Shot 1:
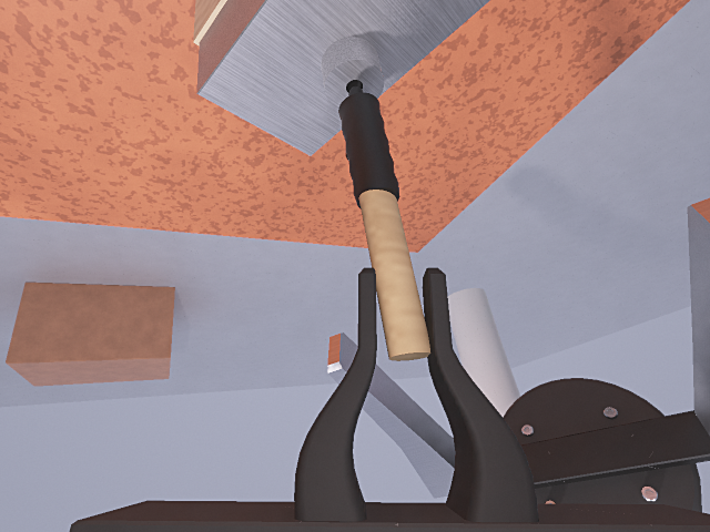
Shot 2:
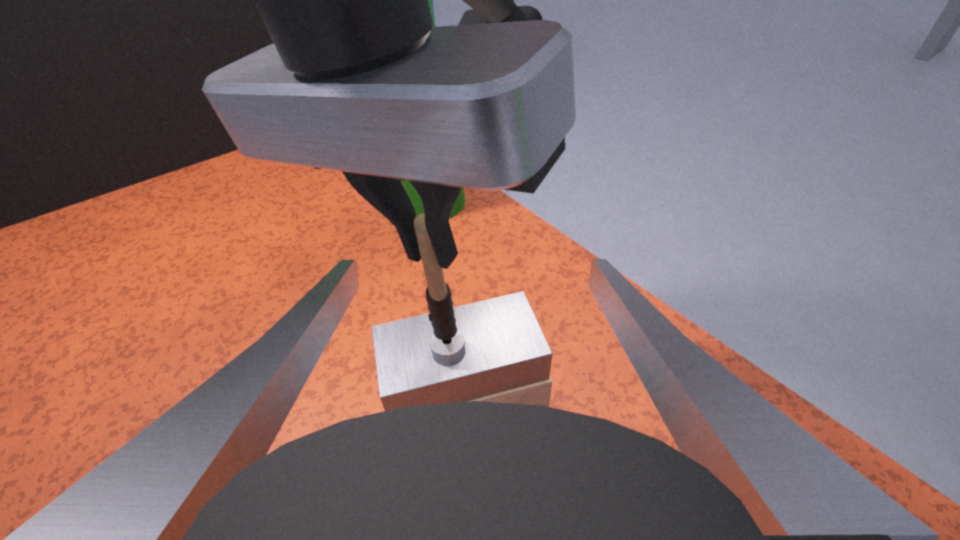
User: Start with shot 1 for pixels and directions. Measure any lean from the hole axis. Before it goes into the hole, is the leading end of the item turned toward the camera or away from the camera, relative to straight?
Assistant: toward

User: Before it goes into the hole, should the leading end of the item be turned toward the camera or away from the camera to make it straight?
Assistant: away
